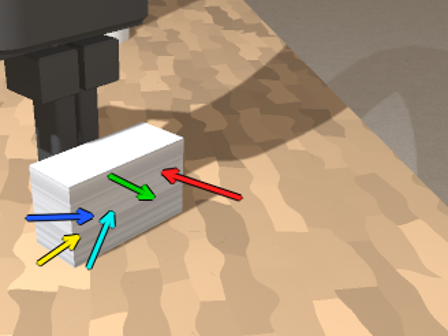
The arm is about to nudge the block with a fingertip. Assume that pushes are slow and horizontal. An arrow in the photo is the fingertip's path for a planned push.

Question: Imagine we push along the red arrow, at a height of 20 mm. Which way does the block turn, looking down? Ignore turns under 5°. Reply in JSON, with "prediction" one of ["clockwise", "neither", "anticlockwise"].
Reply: {"prediction": "anticlockwise"}

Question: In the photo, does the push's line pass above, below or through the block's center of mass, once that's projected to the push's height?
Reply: Above it

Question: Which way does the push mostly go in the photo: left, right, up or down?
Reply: left
